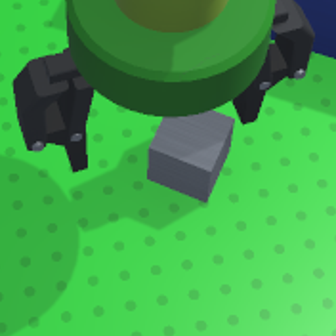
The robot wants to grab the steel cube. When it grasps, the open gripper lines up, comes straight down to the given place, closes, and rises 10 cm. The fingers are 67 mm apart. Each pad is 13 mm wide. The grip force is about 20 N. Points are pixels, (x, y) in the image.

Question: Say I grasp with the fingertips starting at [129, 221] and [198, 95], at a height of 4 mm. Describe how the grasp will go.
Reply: It's held firmly, and lifts cleanly.
